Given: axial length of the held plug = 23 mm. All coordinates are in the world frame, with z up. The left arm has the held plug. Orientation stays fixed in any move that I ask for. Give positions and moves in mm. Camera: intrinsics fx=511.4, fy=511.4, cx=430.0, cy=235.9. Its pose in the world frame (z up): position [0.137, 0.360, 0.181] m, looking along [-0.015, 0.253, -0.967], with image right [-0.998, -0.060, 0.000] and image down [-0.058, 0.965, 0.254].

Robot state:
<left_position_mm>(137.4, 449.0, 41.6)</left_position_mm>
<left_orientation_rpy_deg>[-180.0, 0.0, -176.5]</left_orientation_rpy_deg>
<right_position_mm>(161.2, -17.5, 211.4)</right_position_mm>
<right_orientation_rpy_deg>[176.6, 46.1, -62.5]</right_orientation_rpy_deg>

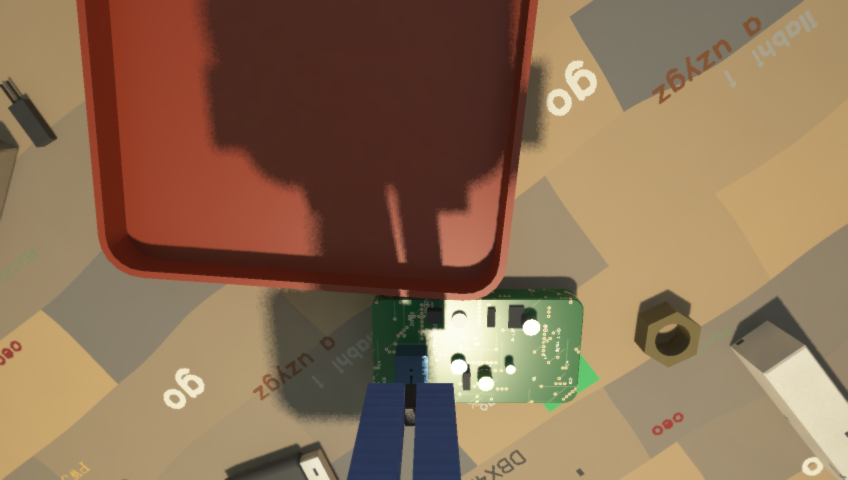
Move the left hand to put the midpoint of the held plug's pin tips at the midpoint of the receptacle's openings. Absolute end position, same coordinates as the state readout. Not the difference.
(137.6, 450.0, 35.0)
